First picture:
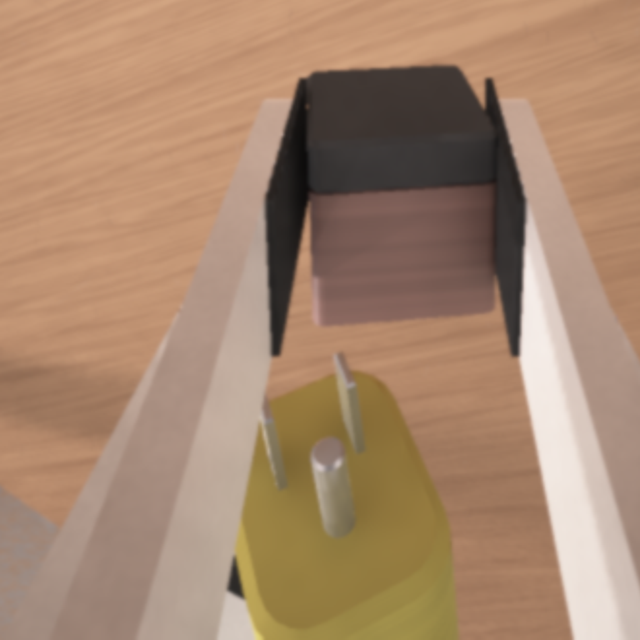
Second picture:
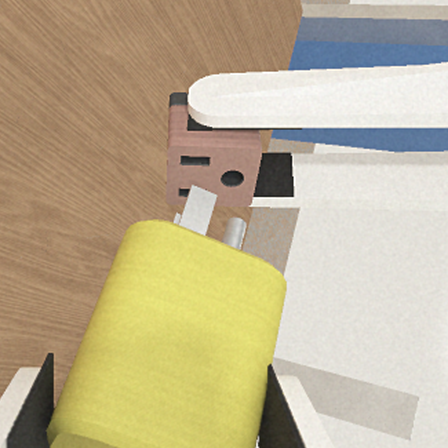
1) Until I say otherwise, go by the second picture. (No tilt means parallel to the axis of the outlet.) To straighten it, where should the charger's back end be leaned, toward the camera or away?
It should be leaned toward the camera.

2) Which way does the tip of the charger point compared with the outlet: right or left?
Right

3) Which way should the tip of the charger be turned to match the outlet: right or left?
Left

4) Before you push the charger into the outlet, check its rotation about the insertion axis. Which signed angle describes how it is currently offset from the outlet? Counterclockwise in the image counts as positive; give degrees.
-16°

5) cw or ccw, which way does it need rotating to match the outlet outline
ccw

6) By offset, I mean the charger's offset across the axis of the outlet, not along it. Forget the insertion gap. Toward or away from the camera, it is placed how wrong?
Too much toward the camera
